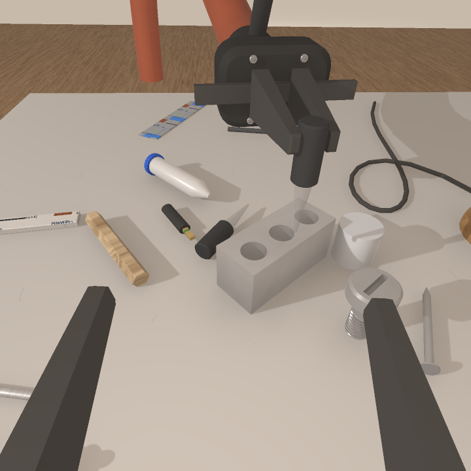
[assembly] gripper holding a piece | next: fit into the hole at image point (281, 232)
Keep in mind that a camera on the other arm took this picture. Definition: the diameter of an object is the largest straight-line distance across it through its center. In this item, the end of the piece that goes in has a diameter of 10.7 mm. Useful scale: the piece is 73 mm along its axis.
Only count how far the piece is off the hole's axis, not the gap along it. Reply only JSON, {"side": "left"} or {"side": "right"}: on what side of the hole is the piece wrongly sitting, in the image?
{"side": "right"}
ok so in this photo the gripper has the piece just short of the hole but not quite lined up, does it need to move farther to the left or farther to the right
farther to the left
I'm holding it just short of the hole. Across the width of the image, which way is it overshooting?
To the right.
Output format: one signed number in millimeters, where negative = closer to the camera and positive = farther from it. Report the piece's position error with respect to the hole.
-10
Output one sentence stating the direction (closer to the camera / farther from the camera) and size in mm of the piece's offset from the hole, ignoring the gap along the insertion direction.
The piece is 10 mm closer to the camera.
